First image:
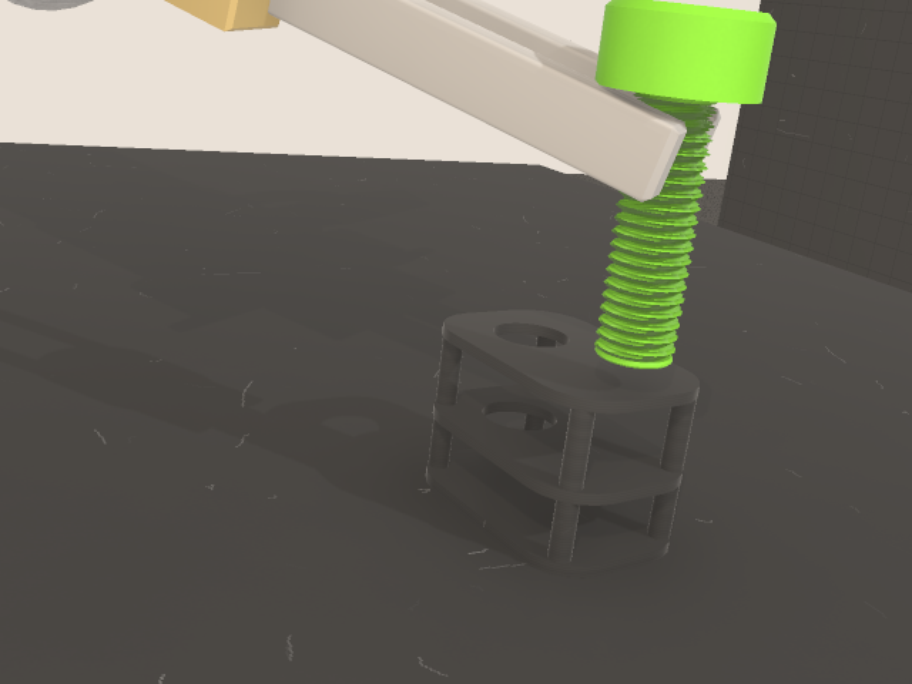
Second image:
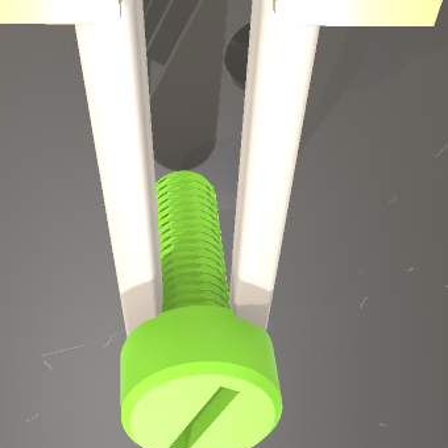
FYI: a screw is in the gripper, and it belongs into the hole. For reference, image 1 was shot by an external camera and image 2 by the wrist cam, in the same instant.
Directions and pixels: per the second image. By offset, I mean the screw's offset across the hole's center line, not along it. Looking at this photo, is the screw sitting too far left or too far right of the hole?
It's sitting too far left.
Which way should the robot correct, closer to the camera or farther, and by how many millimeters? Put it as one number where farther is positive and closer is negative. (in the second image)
-26.7 mm
